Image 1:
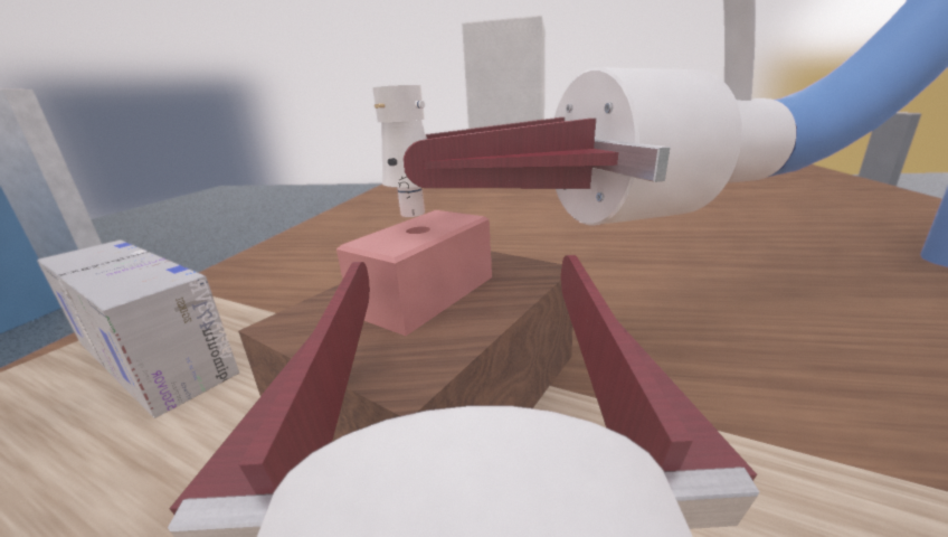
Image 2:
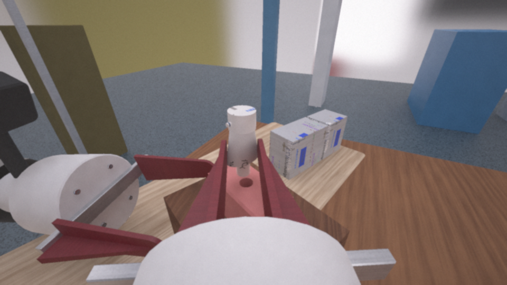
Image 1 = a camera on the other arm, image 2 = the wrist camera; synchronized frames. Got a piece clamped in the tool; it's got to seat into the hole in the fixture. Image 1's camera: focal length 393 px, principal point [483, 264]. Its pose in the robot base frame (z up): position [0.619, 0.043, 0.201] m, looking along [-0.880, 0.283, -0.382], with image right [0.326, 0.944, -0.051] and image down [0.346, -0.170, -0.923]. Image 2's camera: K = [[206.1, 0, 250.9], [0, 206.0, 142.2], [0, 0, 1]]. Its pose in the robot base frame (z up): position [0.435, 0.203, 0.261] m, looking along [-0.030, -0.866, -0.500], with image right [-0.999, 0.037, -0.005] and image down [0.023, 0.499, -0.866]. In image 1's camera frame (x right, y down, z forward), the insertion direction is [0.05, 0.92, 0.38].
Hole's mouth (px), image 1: [418, 230]
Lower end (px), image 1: [413, 214]
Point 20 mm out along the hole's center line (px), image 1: [413, 189]
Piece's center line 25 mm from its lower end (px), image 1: [406, 159]
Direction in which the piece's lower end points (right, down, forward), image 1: [0.05, 0.92, 0.38]
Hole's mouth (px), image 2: [246, 182]
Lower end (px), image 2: [243, 172]
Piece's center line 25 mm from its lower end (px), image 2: [242, 146]
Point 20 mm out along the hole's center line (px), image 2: [245, 163]
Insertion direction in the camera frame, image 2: [0.00, 0.87, 0.50]
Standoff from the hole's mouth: 9 mm
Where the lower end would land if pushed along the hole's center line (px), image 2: [243, 181]
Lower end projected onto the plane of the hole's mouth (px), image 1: [415, 232]
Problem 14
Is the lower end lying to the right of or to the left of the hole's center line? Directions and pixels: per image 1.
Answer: Left
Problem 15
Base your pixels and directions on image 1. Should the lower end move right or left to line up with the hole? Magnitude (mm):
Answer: 2 mm right
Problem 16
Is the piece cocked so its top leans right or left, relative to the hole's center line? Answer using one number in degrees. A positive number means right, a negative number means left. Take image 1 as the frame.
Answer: 0
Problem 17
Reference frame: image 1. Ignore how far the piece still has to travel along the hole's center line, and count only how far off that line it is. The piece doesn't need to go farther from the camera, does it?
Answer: Yes, it does.
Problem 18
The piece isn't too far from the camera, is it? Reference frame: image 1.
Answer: No, it isn't.
